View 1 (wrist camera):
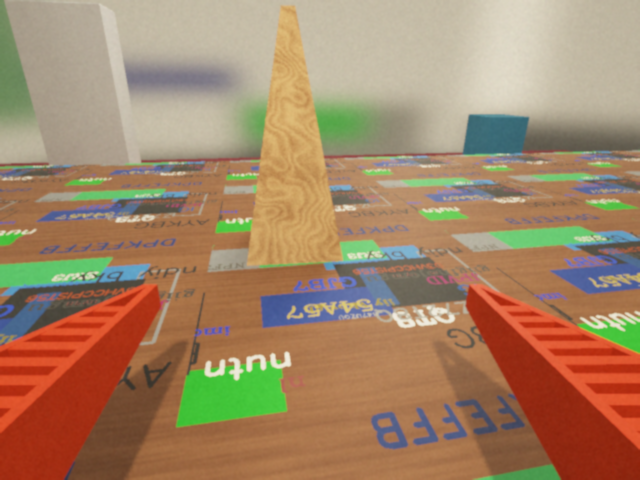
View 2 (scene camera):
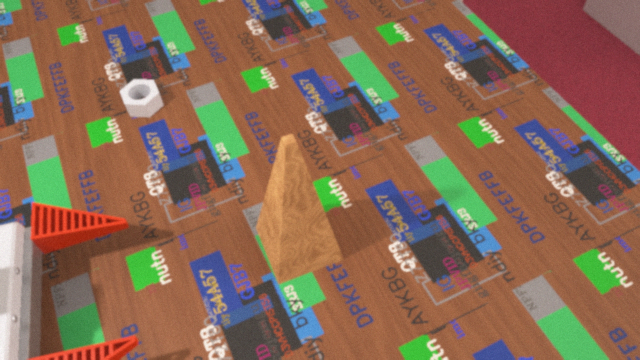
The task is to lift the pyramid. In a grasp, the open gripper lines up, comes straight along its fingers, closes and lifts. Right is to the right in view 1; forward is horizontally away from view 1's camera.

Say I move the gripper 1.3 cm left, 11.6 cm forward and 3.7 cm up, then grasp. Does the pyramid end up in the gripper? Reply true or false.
true
